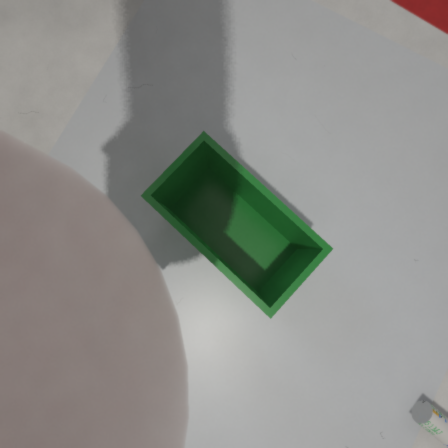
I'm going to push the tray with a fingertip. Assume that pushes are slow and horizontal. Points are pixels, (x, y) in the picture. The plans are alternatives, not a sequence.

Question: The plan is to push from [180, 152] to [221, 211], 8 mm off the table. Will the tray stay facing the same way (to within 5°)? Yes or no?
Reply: Yes

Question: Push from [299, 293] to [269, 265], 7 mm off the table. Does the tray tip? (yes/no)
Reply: no

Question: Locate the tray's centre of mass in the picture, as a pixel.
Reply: [233, 226]
